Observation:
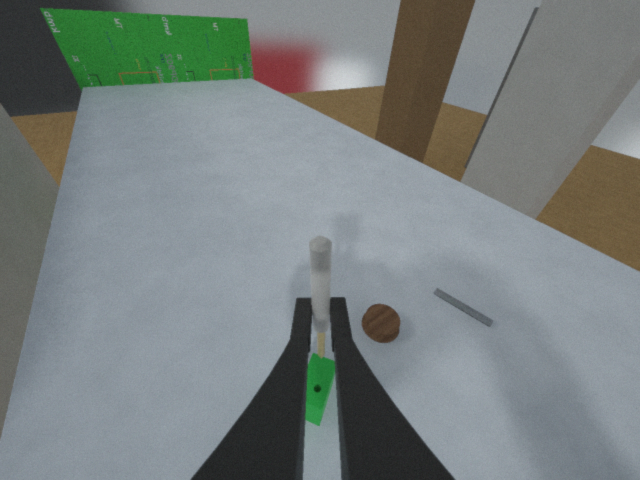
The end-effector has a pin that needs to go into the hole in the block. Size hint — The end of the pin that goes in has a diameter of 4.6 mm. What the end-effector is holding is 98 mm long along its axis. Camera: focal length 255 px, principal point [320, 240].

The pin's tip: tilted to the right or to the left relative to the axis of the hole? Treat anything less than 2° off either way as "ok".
Right
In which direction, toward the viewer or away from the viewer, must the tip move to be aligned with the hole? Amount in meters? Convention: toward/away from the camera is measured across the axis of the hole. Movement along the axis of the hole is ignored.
0.004 m away
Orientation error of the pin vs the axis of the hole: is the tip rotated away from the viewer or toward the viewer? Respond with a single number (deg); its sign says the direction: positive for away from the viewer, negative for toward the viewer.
0
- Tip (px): [321, 358]
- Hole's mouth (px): [317, 388]
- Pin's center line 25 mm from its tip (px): [321, 338]
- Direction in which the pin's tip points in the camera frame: [0.01, 0.75, 0.66]
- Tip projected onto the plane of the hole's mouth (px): [317, 393]
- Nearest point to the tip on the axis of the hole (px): [321, 352]
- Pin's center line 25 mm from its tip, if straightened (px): [323, 338]
